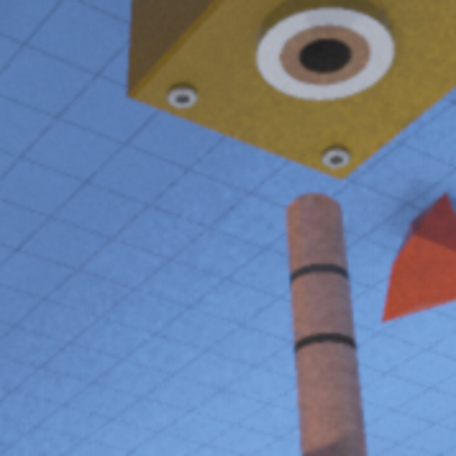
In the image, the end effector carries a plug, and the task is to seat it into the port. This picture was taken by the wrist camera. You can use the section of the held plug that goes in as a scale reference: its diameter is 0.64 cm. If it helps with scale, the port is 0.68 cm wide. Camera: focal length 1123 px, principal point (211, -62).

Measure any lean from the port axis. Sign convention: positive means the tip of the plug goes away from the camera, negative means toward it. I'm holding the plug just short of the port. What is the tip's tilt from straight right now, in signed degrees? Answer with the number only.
-3

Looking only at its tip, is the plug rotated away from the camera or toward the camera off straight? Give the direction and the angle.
Toward the camera, 3°

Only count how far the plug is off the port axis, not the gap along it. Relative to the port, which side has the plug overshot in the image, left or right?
Left

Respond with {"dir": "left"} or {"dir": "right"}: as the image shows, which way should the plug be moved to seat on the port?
{"dir": "right"}
